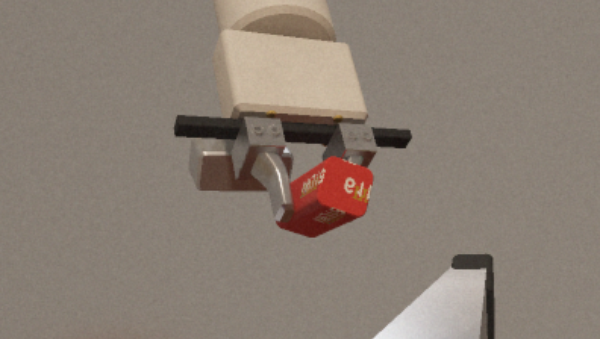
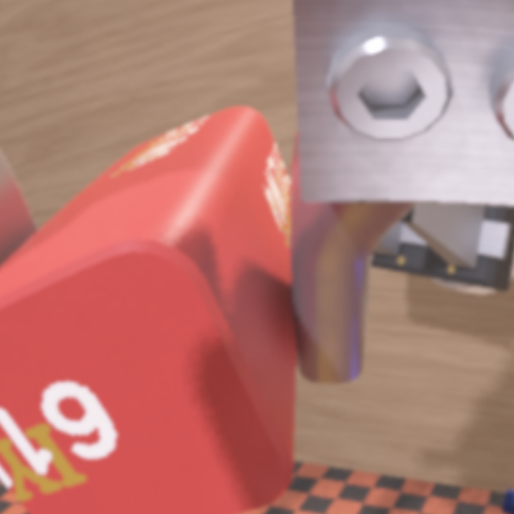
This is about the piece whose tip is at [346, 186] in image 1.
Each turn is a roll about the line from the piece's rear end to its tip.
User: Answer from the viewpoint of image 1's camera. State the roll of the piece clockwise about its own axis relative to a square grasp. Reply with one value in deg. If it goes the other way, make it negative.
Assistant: 18
